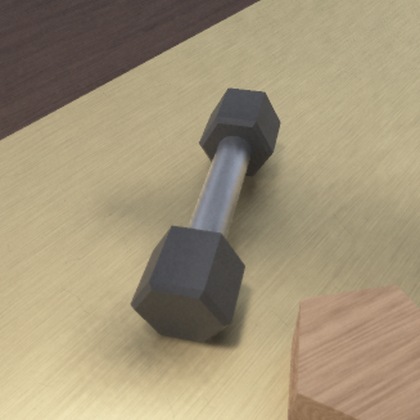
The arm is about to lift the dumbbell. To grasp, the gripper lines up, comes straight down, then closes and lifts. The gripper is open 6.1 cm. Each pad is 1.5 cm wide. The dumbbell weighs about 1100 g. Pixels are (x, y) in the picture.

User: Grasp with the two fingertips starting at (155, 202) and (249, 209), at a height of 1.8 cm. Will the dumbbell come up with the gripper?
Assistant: Yes.
